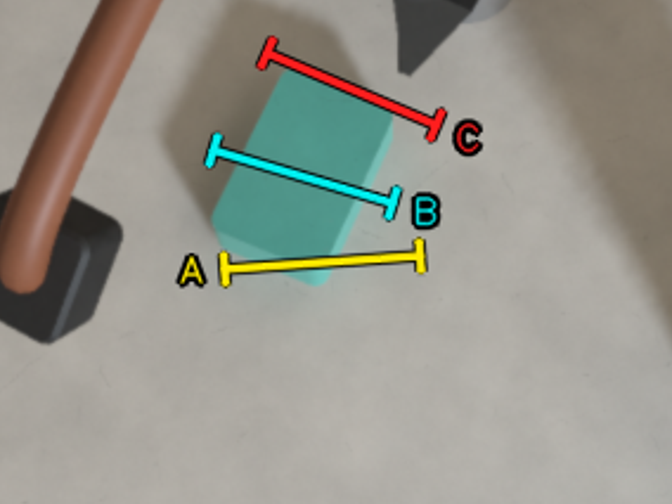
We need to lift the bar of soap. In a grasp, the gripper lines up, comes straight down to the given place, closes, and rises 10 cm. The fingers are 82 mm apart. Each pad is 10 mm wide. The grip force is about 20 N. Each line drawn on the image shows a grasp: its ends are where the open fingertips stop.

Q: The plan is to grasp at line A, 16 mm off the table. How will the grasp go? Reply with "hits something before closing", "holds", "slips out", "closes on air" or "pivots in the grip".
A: slips out
